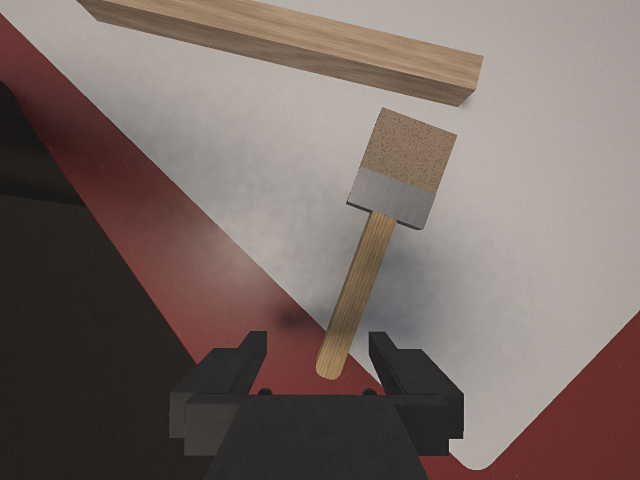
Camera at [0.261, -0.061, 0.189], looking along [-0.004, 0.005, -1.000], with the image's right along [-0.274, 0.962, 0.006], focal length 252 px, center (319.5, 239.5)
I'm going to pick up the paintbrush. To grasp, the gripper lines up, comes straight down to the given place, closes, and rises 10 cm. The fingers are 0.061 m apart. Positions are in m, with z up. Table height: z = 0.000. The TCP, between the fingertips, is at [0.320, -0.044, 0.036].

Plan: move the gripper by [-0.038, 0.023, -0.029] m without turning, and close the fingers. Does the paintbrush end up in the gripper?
Yes.

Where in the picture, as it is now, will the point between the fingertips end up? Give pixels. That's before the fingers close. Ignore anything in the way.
[362, 284]

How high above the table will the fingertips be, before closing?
0.007 m
